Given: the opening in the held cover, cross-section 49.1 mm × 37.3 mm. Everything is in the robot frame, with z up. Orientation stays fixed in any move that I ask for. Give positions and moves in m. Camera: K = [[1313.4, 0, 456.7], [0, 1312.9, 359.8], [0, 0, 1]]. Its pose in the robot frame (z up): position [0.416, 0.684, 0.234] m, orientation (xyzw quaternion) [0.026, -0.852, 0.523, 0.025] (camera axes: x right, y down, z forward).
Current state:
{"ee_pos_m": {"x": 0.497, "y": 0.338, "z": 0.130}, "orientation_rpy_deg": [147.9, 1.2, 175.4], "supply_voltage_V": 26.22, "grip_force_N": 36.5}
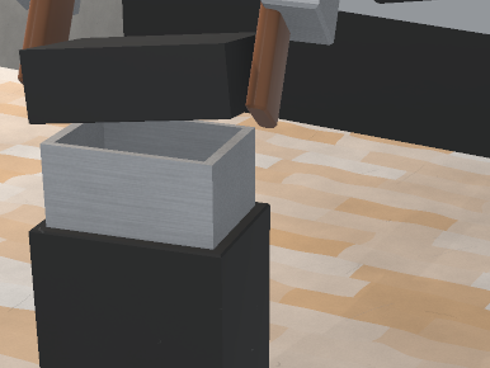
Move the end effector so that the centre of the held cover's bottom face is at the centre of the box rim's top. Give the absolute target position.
{"x": 0.500, "y": 0.332, "z": 0.121}

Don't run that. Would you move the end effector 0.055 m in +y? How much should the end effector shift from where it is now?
{"x": 0.000, "y": 0.055, "z": 0.000}
